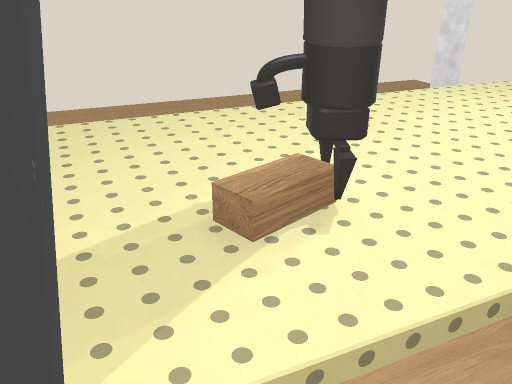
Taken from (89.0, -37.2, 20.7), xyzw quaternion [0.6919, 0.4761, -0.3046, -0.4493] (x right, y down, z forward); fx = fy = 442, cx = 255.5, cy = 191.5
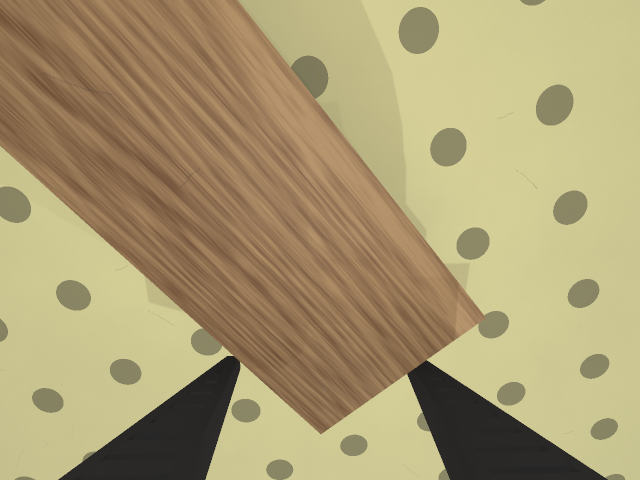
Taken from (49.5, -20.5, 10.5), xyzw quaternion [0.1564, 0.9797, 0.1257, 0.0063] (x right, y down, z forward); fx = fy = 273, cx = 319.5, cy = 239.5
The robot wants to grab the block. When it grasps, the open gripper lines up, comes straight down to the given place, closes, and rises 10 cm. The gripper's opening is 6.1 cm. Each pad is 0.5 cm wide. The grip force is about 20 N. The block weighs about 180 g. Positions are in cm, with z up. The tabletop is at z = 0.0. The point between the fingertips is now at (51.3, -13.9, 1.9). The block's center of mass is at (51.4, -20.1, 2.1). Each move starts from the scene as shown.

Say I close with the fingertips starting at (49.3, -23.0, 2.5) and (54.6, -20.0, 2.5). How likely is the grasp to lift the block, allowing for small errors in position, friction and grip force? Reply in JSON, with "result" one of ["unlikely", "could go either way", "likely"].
{"result": "could go either way"}

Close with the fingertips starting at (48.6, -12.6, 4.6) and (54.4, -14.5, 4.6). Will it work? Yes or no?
No

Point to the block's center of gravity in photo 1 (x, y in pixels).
(277, 192)
